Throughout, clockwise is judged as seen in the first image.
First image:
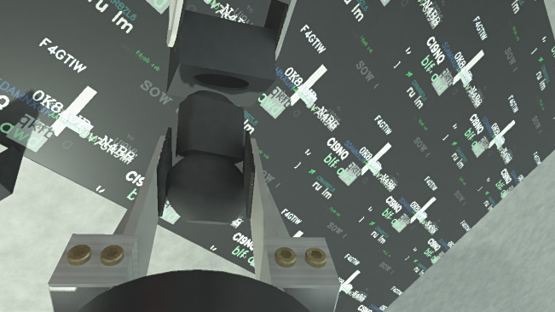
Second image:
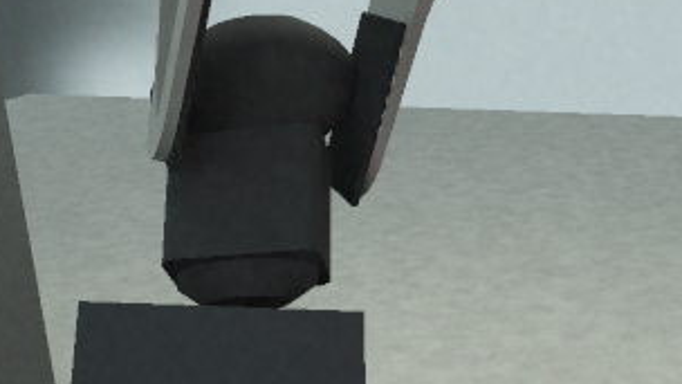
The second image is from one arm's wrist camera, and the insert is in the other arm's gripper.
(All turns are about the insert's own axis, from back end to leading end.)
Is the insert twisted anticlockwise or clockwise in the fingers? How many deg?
30° clockwise
